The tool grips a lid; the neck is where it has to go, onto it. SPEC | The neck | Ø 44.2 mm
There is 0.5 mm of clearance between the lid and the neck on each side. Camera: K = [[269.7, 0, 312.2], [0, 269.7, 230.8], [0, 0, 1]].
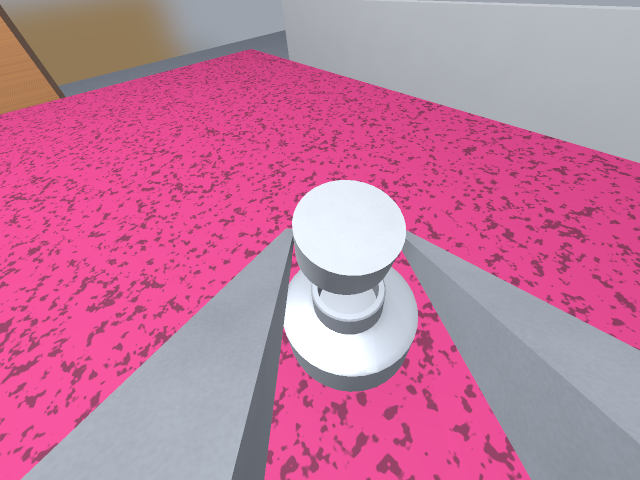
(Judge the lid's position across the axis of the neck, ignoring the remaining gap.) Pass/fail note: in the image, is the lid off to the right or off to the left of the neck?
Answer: Off to the left
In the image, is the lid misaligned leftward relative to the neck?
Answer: Yes
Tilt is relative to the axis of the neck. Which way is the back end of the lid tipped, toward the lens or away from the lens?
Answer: Toward the lens
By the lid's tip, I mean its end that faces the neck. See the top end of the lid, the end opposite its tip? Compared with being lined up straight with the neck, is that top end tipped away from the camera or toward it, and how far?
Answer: Toward the camera, 12 degrees.
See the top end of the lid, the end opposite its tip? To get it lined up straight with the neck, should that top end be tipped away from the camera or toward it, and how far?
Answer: Away from the camera, 12 degrees.
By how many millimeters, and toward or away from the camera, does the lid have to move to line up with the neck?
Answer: 1.4 mm toward the camera.
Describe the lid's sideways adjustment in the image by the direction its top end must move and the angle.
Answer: Left, 6°
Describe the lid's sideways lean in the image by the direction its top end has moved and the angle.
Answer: Right, 6°
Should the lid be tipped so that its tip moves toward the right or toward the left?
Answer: Its tip should move toward the right.
